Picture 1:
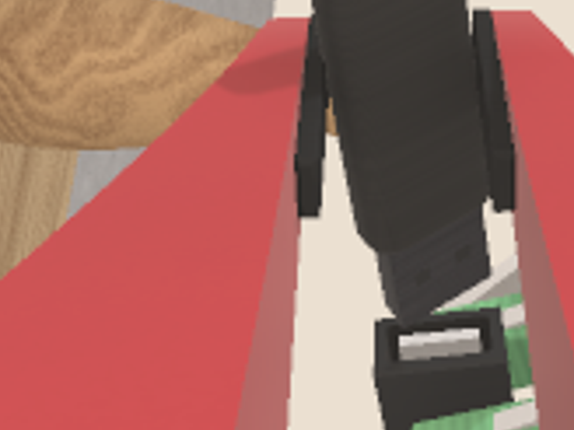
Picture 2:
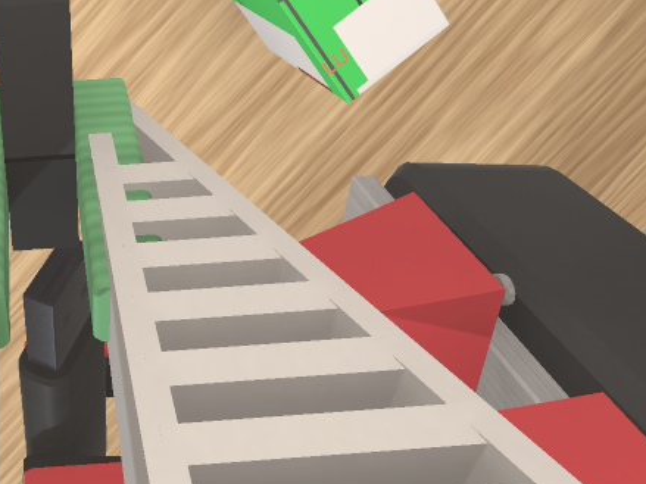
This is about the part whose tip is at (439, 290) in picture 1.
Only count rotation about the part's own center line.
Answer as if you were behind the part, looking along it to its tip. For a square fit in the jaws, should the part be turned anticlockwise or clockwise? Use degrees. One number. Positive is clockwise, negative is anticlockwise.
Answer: 29
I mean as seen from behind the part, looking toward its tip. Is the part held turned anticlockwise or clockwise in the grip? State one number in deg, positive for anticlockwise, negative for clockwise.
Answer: 29
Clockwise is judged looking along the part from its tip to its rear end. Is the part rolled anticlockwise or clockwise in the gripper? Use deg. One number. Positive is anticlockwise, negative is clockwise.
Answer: -29
